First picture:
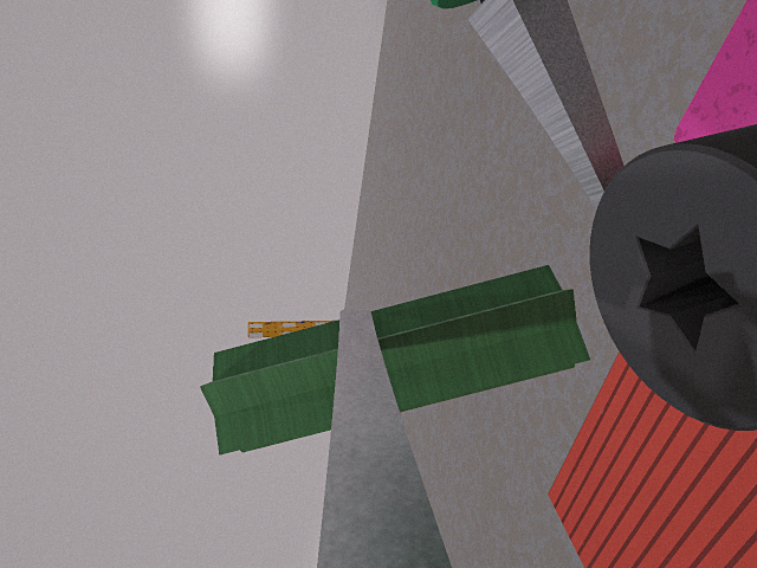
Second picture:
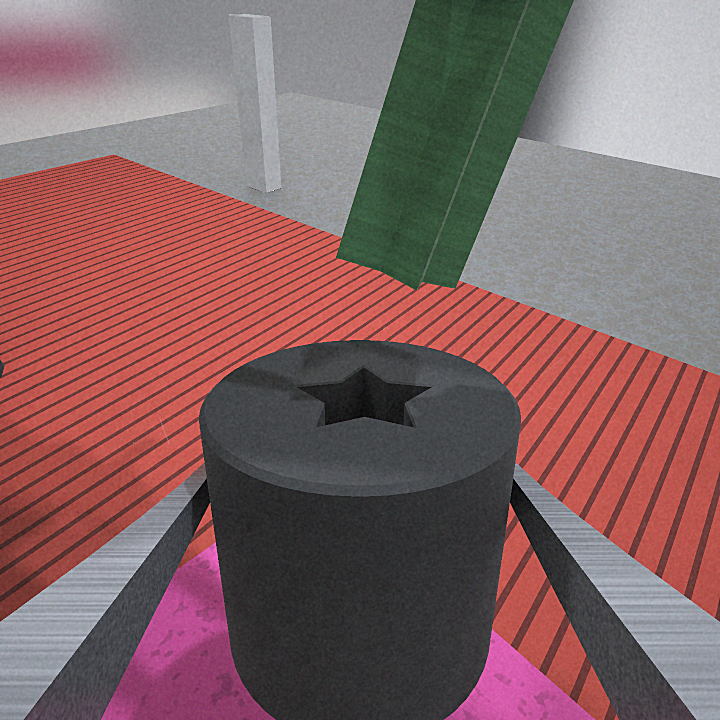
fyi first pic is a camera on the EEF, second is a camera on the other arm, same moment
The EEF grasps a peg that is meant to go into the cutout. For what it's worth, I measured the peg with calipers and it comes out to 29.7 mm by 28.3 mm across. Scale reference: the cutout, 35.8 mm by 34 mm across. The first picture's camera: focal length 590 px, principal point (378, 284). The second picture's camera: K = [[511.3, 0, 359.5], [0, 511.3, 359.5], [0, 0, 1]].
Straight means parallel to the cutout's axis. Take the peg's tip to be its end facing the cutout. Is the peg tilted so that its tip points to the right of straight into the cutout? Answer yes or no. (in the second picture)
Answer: no

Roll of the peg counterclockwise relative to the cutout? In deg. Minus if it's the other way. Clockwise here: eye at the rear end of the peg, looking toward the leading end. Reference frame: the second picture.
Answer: -19

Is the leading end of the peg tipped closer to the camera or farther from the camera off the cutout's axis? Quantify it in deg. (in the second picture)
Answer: 1° closer

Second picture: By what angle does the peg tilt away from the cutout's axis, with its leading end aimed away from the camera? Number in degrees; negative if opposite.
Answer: -1

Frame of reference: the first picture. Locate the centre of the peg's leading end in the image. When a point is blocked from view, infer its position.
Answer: (566, 318)

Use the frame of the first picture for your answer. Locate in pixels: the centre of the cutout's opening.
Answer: (678, 286)

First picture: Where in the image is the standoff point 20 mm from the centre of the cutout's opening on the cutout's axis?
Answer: (619, 304)

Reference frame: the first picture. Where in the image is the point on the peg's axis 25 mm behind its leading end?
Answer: (476, 341)

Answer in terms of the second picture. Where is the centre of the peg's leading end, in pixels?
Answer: (391, 267)

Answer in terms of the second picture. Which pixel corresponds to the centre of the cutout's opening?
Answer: (364, 395)

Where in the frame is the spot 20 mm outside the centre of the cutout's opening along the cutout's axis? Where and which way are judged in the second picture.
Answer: (364, 320)

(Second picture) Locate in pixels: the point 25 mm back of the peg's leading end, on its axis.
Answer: (431, 155)

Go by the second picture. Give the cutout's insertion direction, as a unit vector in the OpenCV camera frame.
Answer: [0.00, 0.92, 0.39]

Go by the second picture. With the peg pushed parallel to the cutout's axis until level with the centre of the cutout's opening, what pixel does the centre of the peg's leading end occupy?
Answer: (388, 395)

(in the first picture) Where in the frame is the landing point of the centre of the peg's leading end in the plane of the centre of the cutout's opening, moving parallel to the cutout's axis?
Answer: (662, 288)

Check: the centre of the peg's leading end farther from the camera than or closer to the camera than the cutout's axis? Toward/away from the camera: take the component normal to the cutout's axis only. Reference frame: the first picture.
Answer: farther

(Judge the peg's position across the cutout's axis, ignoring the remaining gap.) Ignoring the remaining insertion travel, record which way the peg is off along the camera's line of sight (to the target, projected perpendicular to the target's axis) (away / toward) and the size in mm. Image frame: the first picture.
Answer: Away, 6.0 mm
